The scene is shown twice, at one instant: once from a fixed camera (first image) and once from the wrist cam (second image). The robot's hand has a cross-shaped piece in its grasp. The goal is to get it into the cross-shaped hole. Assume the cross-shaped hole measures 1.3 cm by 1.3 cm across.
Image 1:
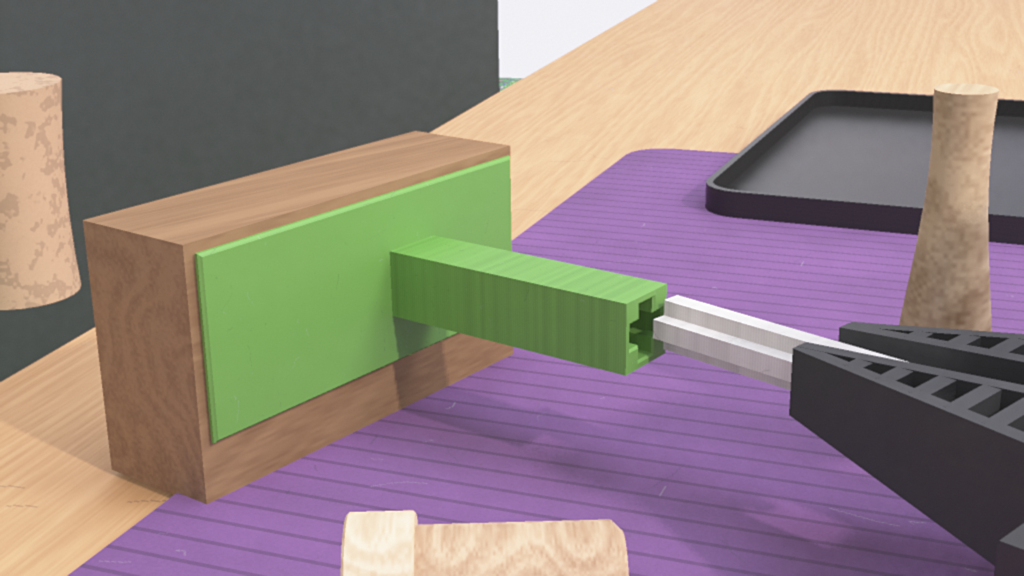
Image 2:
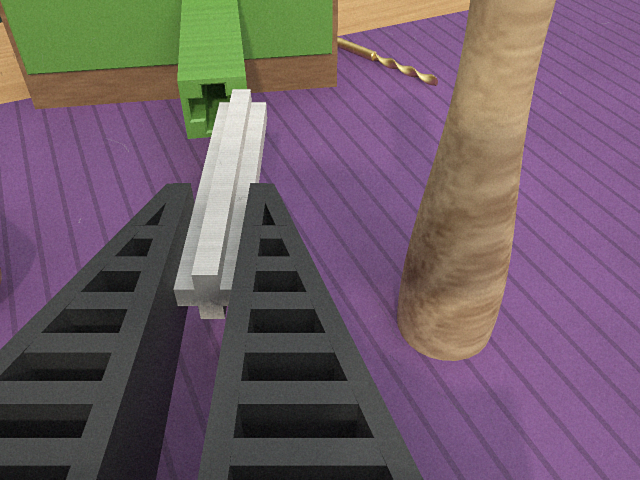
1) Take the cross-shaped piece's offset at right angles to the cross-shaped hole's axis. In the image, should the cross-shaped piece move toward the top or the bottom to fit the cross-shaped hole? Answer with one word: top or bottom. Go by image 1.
bottom
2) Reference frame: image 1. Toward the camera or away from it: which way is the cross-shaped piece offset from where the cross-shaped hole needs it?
Away
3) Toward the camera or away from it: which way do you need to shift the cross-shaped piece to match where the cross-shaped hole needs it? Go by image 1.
Toward
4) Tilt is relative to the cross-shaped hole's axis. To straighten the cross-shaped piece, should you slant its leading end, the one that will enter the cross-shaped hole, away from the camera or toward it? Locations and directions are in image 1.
toward
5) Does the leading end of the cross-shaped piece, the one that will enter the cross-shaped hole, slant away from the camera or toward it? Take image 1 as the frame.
away
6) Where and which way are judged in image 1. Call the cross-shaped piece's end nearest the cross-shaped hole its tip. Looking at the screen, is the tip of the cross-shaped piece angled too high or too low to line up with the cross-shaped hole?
Too high
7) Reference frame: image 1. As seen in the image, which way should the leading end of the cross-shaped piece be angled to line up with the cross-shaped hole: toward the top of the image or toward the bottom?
bottom
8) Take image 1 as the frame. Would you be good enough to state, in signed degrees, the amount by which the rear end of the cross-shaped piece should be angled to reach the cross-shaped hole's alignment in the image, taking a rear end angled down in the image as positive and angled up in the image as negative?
-4°
